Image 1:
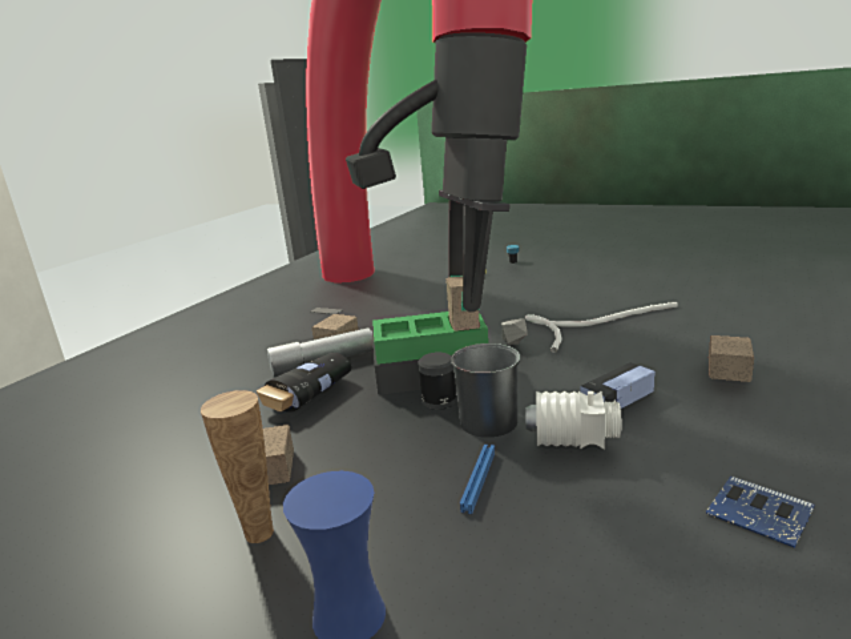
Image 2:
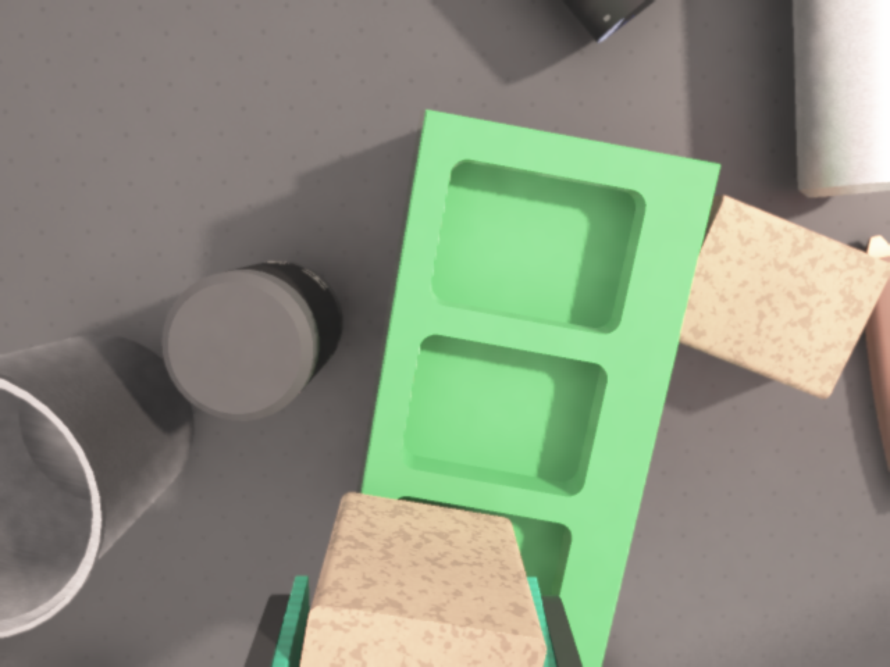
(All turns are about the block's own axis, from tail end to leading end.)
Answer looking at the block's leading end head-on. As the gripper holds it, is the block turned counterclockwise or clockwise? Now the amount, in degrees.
9° counterclockwise
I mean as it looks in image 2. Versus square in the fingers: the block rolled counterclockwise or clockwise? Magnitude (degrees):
9° clockwise
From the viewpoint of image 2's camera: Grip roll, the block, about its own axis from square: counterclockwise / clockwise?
Clockwise
